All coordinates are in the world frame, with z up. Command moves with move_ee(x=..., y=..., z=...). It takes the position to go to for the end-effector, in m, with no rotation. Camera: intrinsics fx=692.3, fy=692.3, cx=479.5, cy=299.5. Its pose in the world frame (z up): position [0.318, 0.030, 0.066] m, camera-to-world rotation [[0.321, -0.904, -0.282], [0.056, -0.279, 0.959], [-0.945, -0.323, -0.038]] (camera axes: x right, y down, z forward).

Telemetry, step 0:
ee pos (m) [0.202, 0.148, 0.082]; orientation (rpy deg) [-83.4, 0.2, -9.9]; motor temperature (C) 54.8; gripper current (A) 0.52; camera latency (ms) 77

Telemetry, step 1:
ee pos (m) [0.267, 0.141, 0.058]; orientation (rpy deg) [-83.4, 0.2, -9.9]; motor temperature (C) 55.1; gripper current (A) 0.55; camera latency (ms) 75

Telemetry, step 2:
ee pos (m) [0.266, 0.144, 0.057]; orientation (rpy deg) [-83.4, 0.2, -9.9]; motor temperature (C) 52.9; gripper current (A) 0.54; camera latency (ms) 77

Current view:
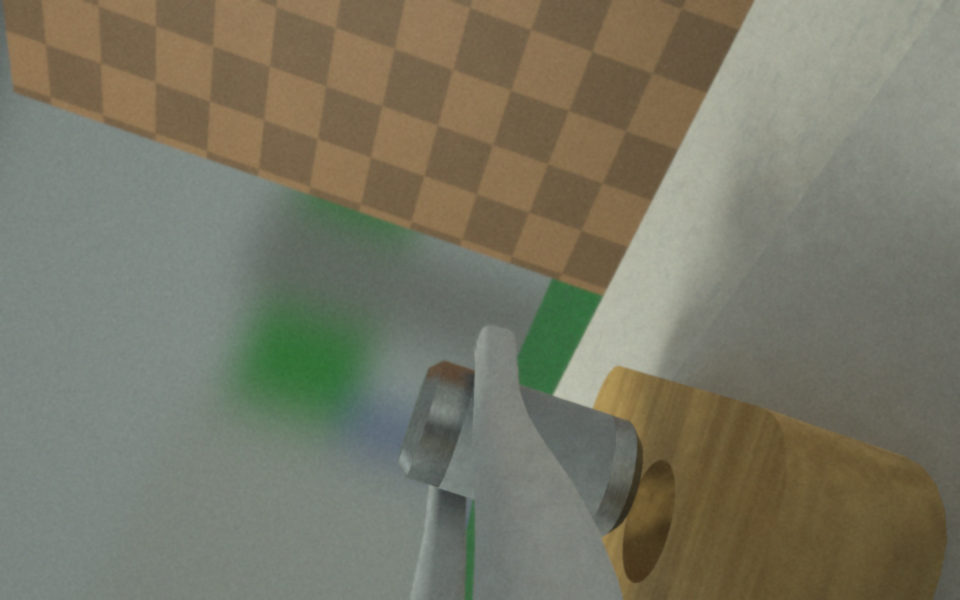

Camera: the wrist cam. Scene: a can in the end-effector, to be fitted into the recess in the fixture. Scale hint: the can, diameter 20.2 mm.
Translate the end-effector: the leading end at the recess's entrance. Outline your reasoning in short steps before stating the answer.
Now at [0.266, 0.144, 0.057]
Move by [-0.006, 0.001, -0.007]
x: 0.266 - 0.006 = 0.260
y: 0.144 + 0.001 = 0.145
z: 0.057 - 0.007 = 0.050
Final answer: move_ee(x=0.260, y=0.145, z=0.050)
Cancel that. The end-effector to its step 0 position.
move_ee(x=0.202, y=0.148, z=0.082)
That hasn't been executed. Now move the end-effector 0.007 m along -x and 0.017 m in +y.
move_ee(x=0.259, y=0.161, z=0.057)
